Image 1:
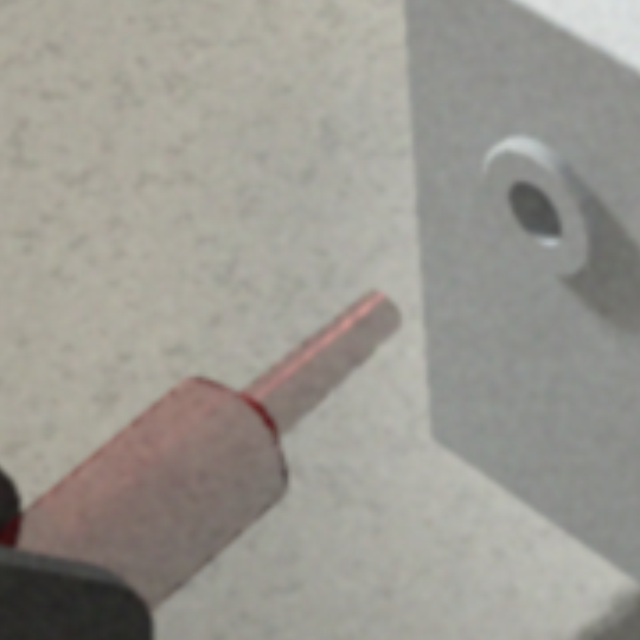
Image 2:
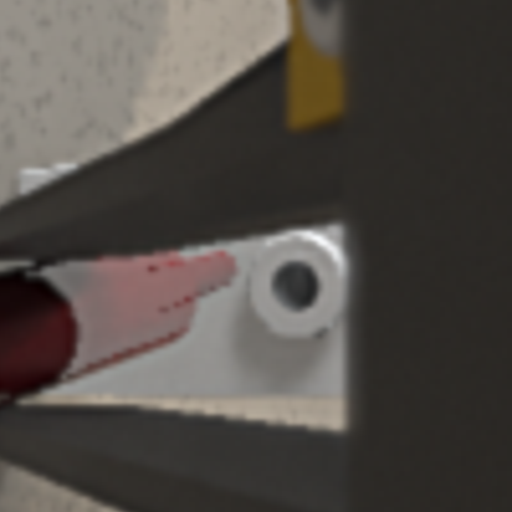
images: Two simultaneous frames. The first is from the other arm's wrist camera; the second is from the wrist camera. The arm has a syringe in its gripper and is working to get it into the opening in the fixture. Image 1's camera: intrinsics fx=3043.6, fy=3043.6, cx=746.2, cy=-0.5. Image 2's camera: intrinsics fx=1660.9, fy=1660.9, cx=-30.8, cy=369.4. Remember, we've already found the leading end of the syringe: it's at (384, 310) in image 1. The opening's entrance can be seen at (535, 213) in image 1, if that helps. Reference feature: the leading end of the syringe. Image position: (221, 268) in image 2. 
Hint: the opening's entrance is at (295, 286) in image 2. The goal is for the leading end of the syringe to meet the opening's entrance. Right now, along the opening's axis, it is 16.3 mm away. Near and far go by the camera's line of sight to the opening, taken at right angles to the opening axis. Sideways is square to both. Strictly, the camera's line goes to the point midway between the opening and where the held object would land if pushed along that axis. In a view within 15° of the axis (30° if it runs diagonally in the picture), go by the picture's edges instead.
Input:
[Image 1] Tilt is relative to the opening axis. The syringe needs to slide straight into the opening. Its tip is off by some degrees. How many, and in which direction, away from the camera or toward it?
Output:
3 degrees, away from the camera.
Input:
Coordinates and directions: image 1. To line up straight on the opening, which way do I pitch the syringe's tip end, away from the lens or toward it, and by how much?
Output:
Toward the lens, 3°
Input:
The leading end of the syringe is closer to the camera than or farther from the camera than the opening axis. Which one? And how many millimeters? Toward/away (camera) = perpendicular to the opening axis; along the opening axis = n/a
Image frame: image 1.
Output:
4 mm farther
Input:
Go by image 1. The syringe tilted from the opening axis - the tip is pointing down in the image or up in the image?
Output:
up
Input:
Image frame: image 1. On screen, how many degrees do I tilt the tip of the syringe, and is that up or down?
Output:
4°, down
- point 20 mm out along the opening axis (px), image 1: (375, 326)
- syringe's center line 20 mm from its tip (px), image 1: (229, 441)
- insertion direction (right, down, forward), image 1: [0.66, -0.46, 0.60]
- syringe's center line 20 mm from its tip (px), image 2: (146, 292)
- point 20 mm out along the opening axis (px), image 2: (228, 294)
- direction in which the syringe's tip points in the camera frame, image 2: [0.56, -0.19, 0.81]
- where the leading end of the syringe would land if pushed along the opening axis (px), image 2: (276, 264)
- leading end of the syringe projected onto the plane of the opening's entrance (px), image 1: (512, 219)
